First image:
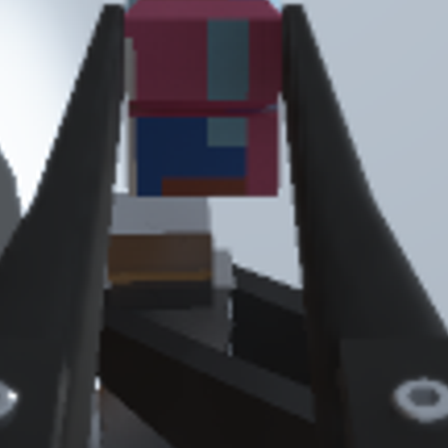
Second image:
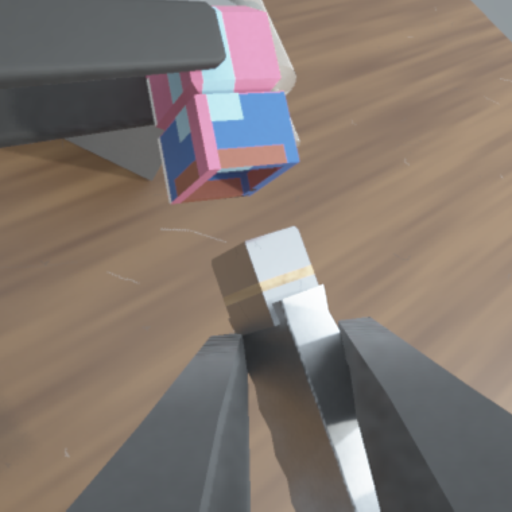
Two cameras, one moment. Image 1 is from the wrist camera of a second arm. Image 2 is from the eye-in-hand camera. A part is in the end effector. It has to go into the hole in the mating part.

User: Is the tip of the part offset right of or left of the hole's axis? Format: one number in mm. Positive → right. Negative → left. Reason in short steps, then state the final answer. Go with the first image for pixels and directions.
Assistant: Tip at (159, 212), hole at (203, 169)
Gap along the axis ≈ 7.9 mm
Pushed straight in, it lands at (158, 155)
Its miss has a component of 44.7 px left
Scale that way ≈ 8.37 px/mm
Offset = 44.7 / 8.37 = 5.3 mm
=> -5.3
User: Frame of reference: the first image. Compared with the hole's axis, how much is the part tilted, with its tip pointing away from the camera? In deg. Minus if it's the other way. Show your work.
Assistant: Tip at (159, 212)
10 mm back along its center line: (160, 273)
If it were straight, that would be at (160, 280)
The difference has a component of 6.3 px away from the camera
At about 4.2 px/mm, that's 6.3 / 4.2 = 1.5 mm
Its back end leans asin(1.5 / 10) = 9° that way, so its tip points towards the camera
=> -9
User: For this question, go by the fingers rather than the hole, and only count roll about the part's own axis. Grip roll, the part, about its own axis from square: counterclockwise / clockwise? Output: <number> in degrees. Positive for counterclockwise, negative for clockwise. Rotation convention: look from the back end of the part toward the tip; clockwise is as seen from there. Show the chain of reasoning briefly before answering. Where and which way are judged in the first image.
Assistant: Across its tip, its midline runs from (109, 213) to (208, 210)
Square in the fingers, that would run from (116, 198) to (203, 226)
So it's rolled about 29° clockwise
=> -29
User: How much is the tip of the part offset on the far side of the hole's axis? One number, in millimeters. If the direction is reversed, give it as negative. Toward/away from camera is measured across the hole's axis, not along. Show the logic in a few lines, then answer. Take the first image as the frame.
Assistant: The first image: tip at (159, 212), hole at (203, 169)
The second image: tip at (251, 243), hole at (231, 184)
Let g be the gap along the axis, d the offset away from the first image's camera, and s the offset to the right in the first image
s ≈ -5.3 mm
In the first image it looks 5.2 mm out along the axis: 0.88 g - 0.47 d - 0.01 s = 5.2
In the second image it looks 1.2 mm across the axis (right is positive): 0.9 d + 0.43 s = 1.2
Solving: g = 7.9 mm, d = 3.9 mm
=> 3.9
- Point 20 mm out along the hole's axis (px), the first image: (203, 311)
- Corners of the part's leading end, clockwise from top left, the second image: (211, 259), (245, 241), (294, 226), (257, 245)
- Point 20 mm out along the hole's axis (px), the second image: (260, 324)
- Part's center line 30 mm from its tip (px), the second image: (322, 441)
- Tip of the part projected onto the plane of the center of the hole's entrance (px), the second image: (241, 191)
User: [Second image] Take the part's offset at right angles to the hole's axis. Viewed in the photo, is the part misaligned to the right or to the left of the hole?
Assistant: Right
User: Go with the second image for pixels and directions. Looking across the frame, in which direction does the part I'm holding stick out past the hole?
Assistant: To the right.
